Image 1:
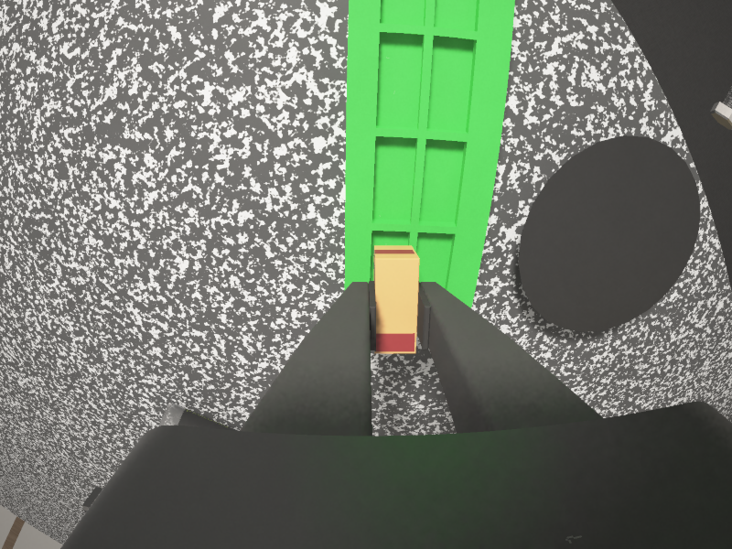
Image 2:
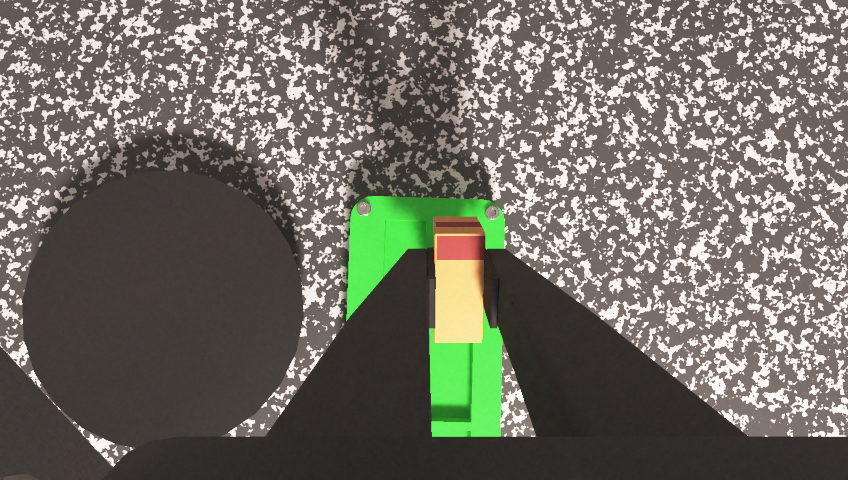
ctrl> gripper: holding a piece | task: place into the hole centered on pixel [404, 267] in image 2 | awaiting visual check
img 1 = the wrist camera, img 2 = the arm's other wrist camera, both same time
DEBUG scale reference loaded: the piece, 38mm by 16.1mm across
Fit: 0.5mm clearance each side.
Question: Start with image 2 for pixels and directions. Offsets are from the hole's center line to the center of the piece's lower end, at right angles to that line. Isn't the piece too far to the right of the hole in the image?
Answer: Yes
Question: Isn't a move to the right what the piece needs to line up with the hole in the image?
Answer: No
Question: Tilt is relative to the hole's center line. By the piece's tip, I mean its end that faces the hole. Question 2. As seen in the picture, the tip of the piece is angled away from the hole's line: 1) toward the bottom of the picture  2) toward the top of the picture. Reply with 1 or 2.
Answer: 2
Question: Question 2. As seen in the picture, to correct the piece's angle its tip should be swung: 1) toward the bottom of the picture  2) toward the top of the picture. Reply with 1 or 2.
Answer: 1
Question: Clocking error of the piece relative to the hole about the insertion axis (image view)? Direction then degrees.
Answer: CCW 1.9 deg
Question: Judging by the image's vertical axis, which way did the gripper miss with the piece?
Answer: Up
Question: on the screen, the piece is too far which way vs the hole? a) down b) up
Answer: b
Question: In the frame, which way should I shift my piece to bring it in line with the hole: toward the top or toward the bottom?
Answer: bottom
